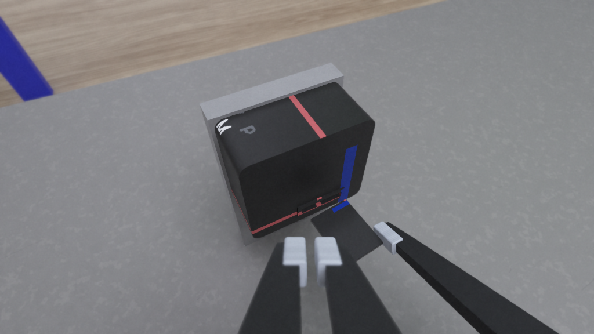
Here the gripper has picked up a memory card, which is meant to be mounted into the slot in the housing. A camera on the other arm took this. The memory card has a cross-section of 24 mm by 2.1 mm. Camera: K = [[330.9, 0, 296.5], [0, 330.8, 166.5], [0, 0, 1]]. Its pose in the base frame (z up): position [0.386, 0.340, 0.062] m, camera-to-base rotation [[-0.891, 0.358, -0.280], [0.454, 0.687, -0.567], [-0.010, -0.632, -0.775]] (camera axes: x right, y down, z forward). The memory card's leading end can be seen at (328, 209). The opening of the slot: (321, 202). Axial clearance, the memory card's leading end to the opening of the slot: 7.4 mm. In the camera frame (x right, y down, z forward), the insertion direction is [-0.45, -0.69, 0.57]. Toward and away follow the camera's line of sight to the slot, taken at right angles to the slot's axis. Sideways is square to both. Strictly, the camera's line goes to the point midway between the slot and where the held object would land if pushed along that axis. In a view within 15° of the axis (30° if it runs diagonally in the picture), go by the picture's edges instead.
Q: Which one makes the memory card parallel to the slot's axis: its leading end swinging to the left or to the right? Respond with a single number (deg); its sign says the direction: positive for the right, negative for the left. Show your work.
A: Leading end at (328, 209)
30 mm back along its center line: (362, 252)
If it were straight, that would be at (358, 254)
The difference has a component of 4.8 px to the right
At about 1.97 px/mm, that's 4.8 / 1.97 = 2.4 mm
Its rear end leans asin(2.4 / 30) = 5° that way, so its leading end points to the left
=> 5
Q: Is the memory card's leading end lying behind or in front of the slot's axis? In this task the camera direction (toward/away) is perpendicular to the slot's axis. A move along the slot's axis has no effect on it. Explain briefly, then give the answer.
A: Leading end at (328, 209), slot at (321, 202)
Gap along the axis ≈ 7.4 mm
Pushed straight in, it lands at (321, 199)
Its miss has a component of 2.4 px toward the viewer
Scale that way ≈ 0.8 px/mm
Offset = 2.4 / 0.8 = 3.0 mm
=> in front
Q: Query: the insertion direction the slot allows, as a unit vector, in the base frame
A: [0.00, -1.00, 0.00]
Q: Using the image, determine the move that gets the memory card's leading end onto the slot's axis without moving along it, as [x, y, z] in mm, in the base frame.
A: [-0.2, 0.0, -3.1]
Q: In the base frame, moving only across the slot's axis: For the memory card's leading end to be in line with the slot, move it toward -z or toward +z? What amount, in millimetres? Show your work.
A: Move to the right ≈ -0.9 mm, along [-0.94, 0.00, 0.35]
Move away from the viewer ≈ 3.0 mm, along [-0.35, 0.00, -0.94]
z: -0.9 × 0.35 + 3.0 × -0.94 = -3.1 mm
=> -z, 3.1 mm
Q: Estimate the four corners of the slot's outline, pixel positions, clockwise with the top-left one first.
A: (301, 209), (341, 191), (340, 196), (301, 213)
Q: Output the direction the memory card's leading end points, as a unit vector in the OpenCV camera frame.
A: [-0.53, -0.65, 0.54]
